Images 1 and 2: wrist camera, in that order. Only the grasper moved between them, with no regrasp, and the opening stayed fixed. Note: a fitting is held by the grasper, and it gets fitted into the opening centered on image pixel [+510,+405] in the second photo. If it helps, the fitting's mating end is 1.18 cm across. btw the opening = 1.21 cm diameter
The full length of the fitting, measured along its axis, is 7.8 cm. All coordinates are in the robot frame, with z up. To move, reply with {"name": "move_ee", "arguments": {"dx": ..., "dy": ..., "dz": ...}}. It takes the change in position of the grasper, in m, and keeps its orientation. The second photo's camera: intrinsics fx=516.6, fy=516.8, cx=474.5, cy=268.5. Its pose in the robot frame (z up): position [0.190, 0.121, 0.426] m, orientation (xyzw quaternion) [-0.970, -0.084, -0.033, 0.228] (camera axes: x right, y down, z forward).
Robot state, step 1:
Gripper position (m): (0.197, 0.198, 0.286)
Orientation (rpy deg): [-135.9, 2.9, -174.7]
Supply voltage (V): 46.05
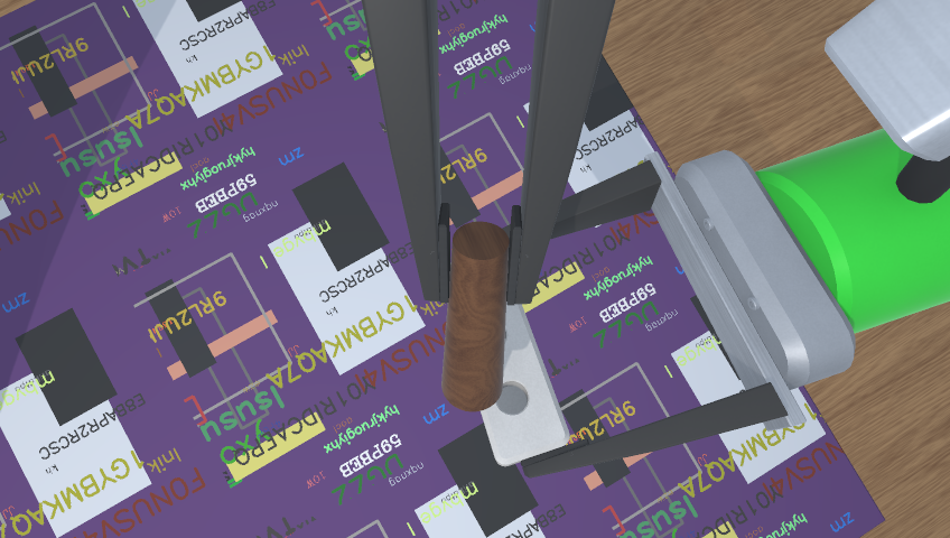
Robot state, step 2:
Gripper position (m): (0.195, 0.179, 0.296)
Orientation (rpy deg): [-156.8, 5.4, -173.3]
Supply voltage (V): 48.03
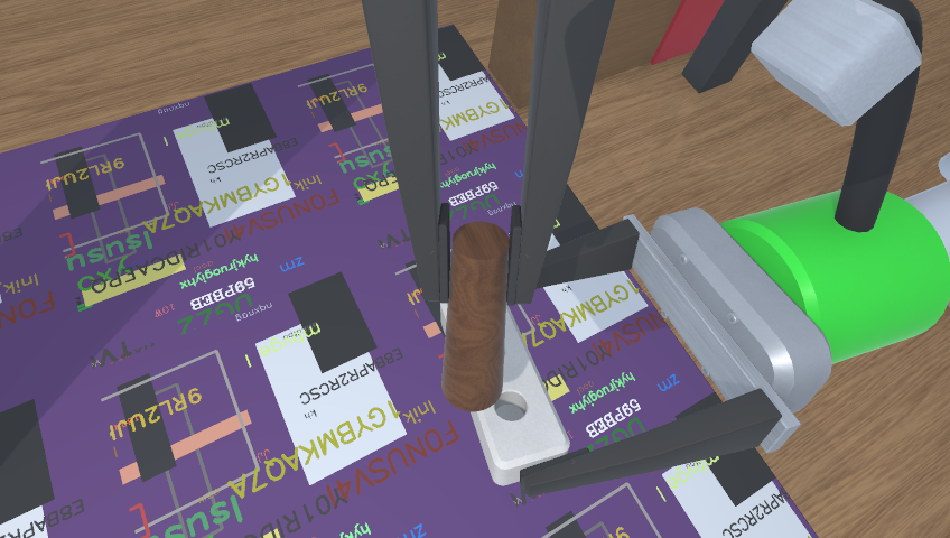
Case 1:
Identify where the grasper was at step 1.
(0.197, 0.198, 0.286)
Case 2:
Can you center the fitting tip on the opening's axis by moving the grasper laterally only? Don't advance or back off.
{"name": "move_ee", "arguments": {"dx": 0.014, "dy": 0.004, "dz": 0.001}}
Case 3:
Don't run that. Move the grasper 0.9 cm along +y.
{"name": "move_ee", "arguments": {"dx": 0.000, "dy": 0.009, "dz": 0.000}}
